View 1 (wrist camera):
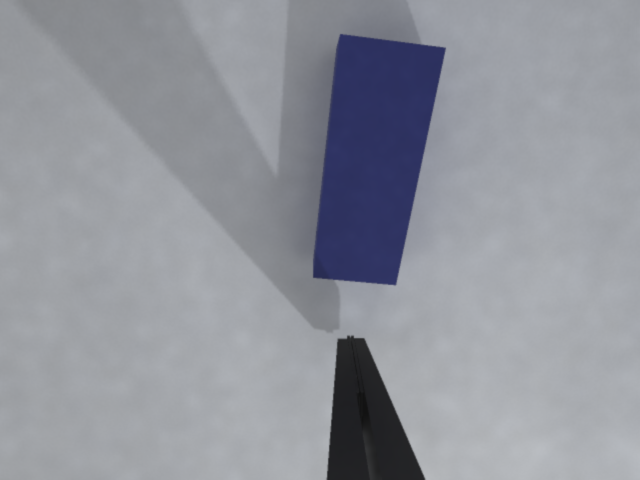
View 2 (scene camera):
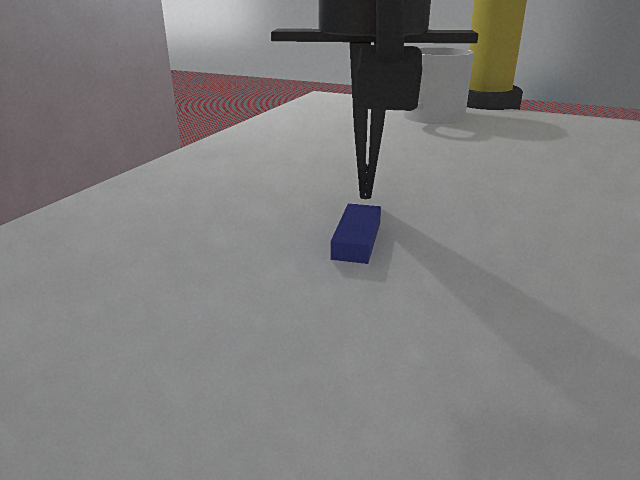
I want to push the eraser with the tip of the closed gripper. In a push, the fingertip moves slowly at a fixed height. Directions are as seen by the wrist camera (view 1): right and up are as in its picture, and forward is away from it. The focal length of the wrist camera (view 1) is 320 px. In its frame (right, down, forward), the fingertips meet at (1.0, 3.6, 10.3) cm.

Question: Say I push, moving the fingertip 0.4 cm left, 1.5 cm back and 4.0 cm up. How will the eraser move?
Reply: It slides, and turns clockwise by about 5° (seen from above).
